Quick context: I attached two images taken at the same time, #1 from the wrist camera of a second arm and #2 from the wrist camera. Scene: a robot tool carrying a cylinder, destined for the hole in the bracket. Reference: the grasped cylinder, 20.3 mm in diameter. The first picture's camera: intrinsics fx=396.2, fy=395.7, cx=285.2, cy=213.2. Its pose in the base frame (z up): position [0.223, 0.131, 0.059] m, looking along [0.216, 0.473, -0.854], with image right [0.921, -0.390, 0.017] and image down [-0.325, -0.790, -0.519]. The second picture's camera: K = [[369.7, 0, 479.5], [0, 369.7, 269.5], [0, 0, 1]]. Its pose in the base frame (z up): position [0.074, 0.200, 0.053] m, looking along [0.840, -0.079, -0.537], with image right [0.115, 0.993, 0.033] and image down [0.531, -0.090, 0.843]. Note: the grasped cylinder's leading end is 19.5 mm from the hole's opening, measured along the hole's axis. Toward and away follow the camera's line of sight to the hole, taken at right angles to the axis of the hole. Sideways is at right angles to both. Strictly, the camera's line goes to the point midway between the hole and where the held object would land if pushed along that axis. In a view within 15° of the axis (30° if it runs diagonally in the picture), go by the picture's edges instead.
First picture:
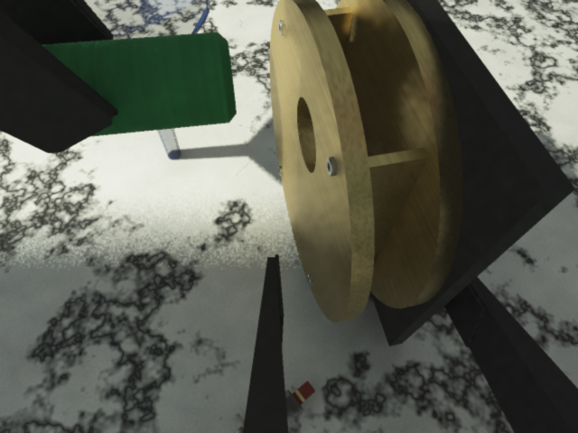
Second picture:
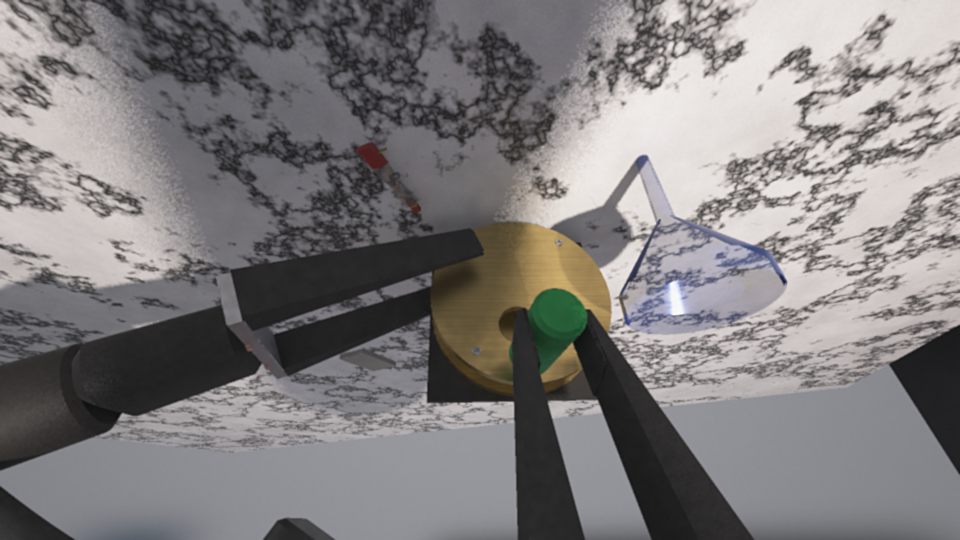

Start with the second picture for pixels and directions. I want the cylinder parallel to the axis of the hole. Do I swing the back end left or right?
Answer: Left
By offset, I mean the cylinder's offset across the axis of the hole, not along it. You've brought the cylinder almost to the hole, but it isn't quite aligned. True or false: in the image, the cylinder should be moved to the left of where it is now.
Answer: True
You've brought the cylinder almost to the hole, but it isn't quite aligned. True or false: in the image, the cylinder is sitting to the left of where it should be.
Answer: False
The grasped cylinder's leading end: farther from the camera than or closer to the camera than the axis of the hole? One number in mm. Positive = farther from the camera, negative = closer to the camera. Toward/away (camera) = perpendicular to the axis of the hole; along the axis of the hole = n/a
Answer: -22
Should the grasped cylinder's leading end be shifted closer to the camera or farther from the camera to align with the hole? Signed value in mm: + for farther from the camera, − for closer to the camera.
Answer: +22
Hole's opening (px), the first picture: (305, 135)
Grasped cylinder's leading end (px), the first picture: (232, 78)
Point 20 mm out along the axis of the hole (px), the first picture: (238, 146)
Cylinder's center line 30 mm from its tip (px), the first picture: (100, 89)
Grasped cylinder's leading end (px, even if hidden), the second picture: (529, 355)
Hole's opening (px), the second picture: (518, 324)
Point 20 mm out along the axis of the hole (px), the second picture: (524, 308)
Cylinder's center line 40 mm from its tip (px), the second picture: (554, 319)
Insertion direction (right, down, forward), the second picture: [-0.07, 0.54, 0.84]
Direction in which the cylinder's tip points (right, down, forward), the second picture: [-0.12, 0.53, 0.84]
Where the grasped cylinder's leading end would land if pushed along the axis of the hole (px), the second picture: (522, 368)
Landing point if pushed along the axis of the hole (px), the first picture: (312, 67)
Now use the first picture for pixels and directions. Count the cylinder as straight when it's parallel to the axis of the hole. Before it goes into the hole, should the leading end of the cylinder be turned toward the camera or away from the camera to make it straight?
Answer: away
